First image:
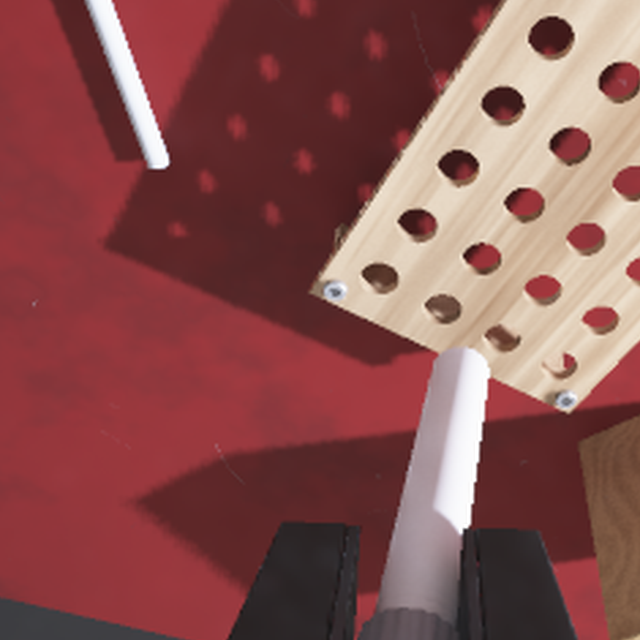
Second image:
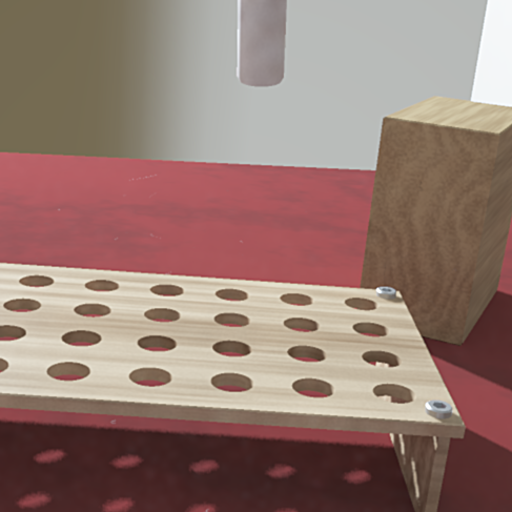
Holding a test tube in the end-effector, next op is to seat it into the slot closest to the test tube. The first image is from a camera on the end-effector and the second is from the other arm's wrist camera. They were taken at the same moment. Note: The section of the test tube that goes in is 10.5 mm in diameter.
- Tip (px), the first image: [461, 368]
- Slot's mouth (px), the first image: [458, 168]
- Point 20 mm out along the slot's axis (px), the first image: [458, 208]
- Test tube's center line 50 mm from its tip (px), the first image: [423, 574]
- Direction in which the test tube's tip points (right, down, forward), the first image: [0.07, -0.42, 0.90]
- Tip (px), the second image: [260, 80]
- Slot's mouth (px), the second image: [232, 382]
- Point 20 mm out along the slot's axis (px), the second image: [238, 309]
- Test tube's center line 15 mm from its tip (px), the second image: [262, 12]
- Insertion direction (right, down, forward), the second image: [-0.07, 0.93, 0.36]
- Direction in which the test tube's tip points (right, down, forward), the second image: [-0.01, 0.86, 0.52]
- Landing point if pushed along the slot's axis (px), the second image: [234, 381]
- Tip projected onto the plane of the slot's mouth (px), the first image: [459, 172]

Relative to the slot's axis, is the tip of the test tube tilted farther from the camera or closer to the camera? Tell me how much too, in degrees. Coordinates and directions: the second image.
Farther, 10°

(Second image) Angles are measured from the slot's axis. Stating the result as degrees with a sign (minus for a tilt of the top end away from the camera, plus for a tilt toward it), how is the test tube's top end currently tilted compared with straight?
+10°

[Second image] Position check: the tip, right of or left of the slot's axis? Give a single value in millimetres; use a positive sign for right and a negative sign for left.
0.7

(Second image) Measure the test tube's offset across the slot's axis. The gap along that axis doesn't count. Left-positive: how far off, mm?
-0.7 mm

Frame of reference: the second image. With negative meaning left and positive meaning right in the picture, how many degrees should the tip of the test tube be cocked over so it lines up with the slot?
-3°

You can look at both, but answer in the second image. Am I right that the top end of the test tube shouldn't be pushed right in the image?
No

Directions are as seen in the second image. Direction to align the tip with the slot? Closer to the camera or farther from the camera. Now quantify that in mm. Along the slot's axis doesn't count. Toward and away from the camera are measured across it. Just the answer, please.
Closer, 0.7 mm

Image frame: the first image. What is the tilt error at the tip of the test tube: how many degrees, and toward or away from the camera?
8° away from the camera

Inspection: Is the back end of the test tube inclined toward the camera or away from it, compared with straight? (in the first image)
The back end is inclined 8° toward the camera.
